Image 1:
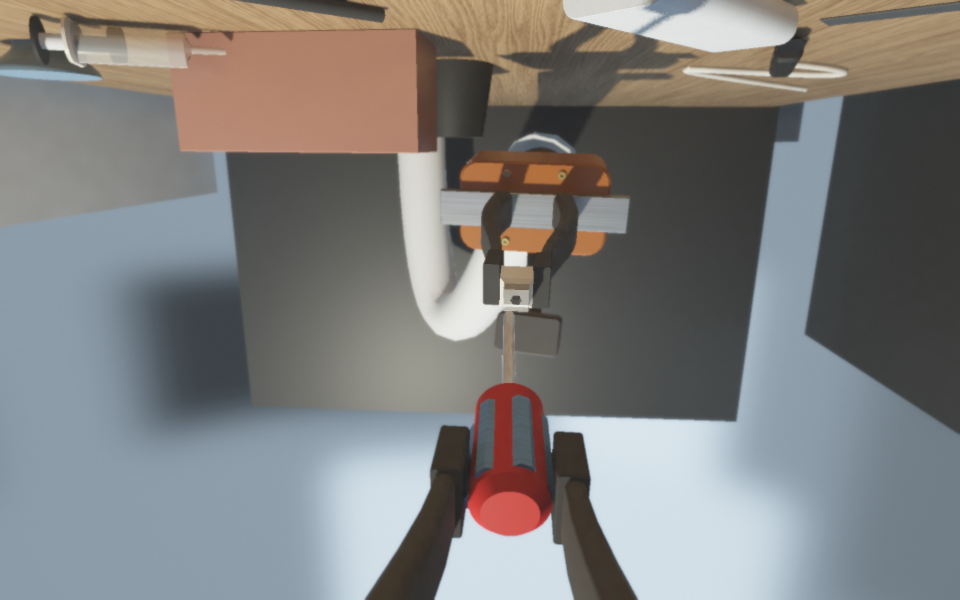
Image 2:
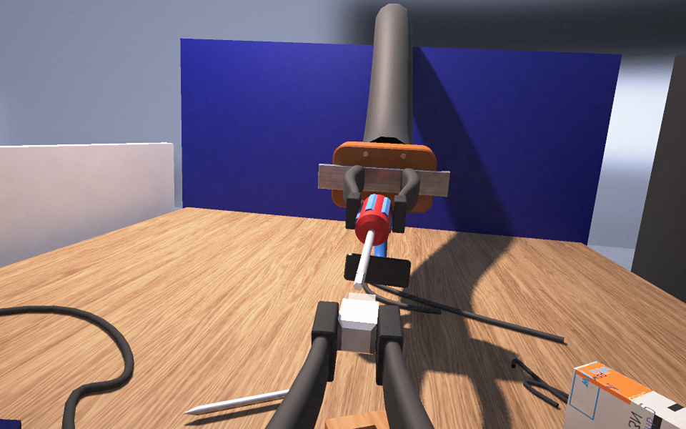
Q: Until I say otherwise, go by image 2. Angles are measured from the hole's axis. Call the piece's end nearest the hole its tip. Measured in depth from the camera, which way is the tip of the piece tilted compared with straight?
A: Away from the camera
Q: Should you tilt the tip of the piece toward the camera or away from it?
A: toward
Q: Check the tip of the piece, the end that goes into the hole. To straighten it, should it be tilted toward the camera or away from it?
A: Toward the camera
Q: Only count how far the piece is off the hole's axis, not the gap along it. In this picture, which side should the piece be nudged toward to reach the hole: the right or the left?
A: It should be nudged toward the right.
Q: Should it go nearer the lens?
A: No
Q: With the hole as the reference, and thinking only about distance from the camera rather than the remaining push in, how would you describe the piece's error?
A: Closer to the camera than the target
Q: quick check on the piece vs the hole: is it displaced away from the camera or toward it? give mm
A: toward the camera, 1 mm
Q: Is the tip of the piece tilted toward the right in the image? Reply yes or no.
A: no
